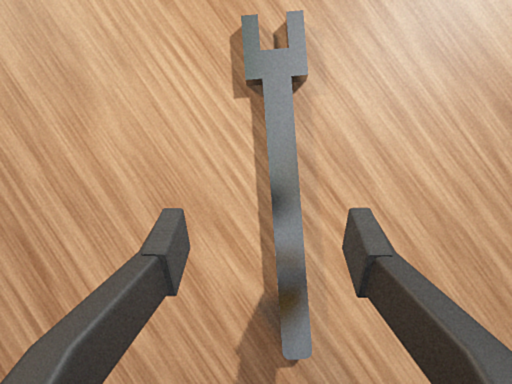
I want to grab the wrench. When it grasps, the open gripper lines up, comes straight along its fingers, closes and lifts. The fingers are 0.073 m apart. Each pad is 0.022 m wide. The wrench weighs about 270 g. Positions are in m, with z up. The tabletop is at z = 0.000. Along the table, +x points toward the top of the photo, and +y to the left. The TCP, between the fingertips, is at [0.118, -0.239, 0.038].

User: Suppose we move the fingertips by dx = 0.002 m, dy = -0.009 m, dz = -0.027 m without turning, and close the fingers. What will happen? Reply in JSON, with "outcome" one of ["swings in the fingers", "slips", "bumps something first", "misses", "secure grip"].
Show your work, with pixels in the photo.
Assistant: Open fingertips: [215, 221] and [347, 221]
Their height above the table: 0.011 m
Way in: clear.
The fingers overlap it by 0.006 m from their tips.
Width at the pads: 0.015 m
Once gripped, the pads press on it head-on.
Weight: about 270 g
Center of mass: [283, 167]
The pads can hold that.
Answer: {"outcome": "secure grip"}
